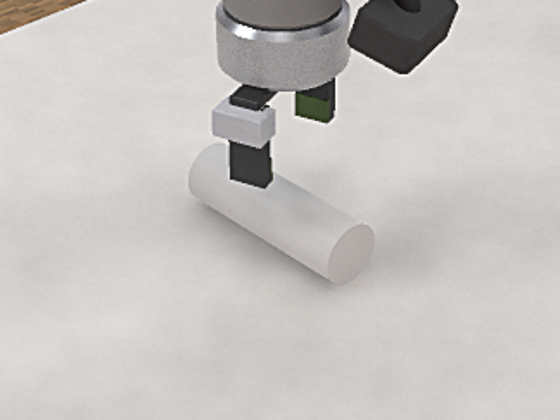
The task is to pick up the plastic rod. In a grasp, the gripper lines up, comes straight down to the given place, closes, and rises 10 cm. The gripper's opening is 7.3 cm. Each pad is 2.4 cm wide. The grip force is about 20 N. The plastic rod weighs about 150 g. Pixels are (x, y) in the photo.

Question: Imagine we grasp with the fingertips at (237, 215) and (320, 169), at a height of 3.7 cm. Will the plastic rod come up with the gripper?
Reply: No
